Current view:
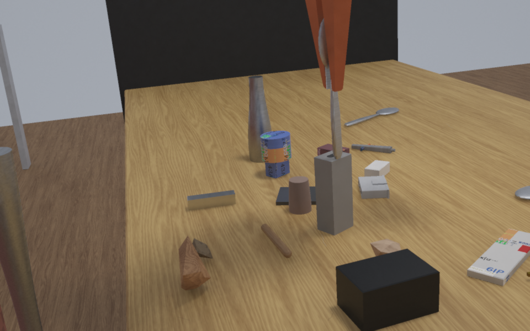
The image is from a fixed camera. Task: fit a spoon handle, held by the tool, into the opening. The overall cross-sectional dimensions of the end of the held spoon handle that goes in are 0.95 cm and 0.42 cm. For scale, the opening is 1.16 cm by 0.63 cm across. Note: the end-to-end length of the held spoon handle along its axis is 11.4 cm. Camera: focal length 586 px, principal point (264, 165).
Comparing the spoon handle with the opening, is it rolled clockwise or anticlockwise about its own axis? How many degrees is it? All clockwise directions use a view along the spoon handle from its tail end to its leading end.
Hard to tell from this view: somewhere between 10° clockwise and 30° anticlockwise. A closer look or another angle would help.

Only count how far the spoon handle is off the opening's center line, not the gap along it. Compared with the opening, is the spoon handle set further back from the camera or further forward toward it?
Further forward

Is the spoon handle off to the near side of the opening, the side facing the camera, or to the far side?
near

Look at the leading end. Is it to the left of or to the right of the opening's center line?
Right

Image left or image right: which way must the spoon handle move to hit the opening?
Image left

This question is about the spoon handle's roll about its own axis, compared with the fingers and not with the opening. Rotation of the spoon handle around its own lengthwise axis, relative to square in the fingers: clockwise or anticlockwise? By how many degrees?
Unclear from this view: somewhere between 13° clockwise and 26° anticlockwise. A closer look or another angle would help.
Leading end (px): (338, 158)
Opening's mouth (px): (332, 155)
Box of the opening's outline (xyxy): [326, 153, 338, 157]
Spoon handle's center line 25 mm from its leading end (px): (336, 128)
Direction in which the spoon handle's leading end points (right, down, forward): [0.10, 0.93, 0.35]

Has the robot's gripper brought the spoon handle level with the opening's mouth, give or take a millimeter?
Yes
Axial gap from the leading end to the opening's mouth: 0.3 mm
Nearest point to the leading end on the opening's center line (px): (332, 155)
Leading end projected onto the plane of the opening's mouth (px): (338, 158)
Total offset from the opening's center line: 9.5 mm
